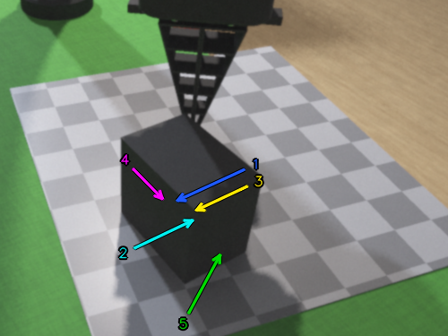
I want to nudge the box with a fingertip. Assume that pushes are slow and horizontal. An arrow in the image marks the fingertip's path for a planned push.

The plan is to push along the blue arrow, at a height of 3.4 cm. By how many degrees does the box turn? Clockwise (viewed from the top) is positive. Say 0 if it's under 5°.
0
